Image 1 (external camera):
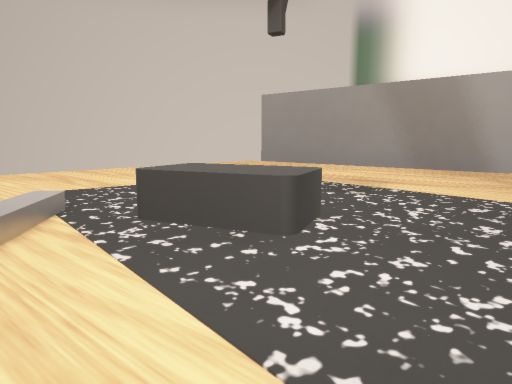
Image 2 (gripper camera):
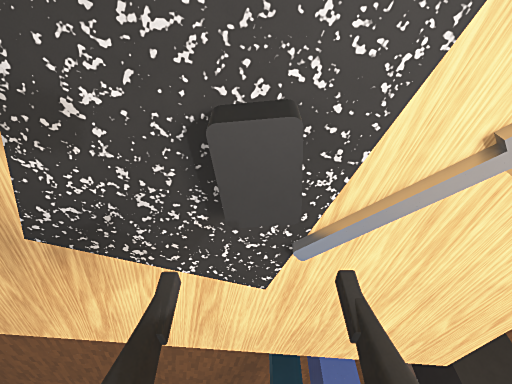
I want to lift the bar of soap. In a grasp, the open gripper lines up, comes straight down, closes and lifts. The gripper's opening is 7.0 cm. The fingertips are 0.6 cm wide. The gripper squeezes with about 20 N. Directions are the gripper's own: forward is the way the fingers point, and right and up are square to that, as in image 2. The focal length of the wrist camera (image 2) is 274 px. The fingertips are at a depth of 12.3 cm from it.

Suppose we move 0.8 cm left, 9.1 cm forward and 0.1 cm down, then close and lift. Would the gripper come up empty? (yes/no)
yes
